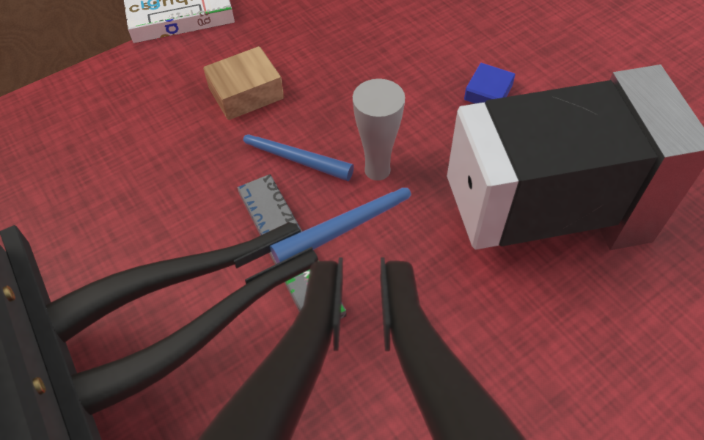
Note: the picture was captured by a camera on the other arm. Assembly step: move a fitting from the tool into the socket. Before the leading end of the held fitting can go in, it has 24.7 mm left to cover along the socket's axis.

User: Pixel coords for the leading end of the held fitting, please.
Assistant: (408, 191)
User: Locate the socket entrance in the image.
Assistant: (469, 182)
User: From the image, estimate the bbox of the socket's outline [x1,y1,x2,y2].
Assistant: [467, 175, 472, 189]
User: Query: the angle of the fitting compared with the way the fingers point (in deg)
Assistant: 0 degrees
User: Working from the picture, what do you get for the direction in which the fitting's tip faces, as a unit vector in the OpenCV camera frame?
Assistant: [0.86, -0.42, 0.29]
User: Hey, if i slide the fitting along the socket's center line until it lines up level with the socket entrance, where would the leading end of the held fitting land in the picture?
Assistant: (470, 180)
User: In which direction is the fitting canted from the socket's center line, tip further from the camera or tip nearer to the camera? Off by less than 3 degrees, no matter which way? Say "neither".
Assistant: Further
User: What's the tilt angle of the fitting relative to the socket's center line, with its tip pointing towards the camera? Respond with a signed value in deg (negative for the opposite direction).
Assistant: -13
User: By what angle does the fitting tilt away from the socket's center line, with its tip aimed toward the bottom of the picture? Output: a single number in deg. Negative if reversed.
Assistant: -15
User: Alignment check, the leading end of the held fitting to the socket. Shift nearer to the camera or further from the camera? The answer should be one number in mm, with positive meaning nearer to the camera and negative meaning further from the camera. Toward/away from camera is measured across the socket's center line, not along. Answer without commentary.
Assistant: -1.3
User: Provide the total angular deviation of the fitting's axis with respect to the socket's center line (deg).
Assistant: 20 degrees
